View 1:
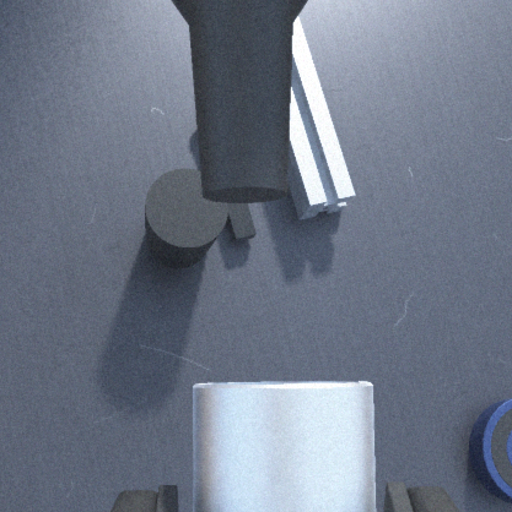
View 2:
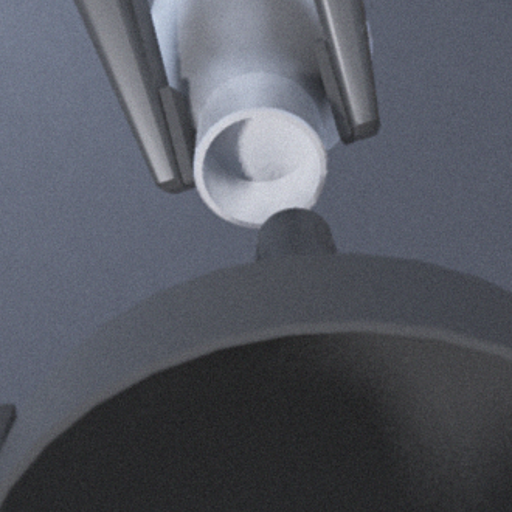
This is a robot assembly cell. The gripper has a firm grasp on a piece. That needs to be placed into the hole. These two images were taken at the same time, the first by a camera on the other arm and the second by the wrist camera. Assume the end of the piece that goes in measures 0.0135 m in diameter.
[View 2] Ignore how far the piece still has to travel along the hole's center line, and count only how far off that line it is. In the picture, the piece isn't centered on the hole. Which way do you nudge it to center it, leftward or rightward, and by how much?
Leftward, 4.5 mm
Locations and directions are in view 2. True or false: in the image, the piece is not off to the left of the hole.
True
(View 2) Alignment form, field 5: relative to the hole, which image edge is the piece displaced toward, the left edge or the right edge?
Right edge
